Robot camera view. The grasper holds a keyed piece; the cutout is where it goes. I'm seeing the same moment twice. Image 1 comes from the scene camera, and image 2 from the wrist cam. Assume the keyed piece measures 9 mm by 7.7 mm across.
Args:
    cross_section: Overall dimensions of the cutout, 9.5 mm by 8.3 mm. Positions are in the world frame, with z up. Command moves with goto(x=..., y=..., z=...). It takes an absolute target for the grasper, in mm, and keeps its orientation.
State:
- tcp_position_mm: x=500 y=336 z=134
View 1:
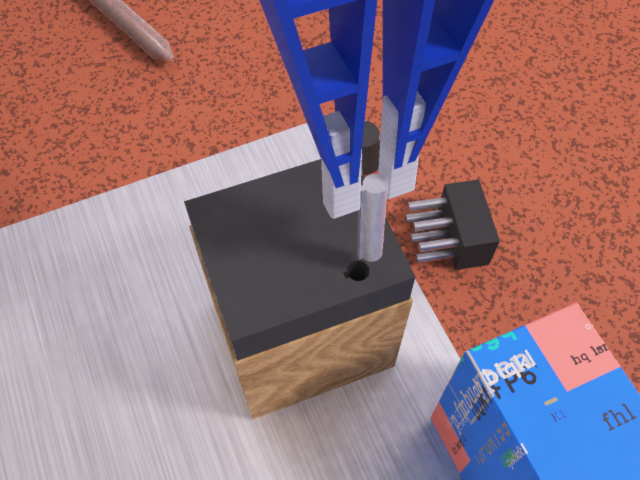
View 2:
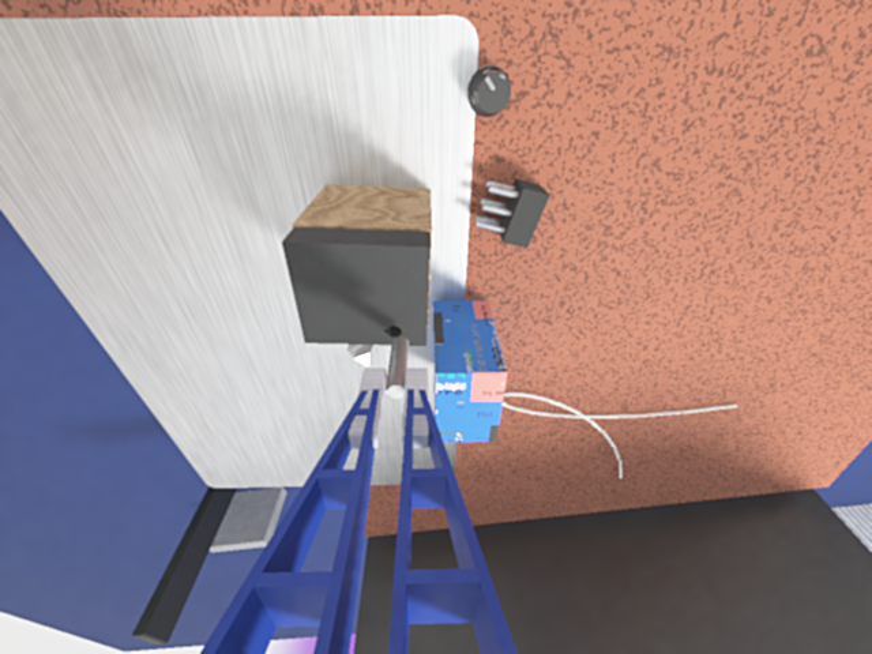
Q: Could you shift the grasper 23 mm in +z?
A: goto(x=500, y=336, z=157)
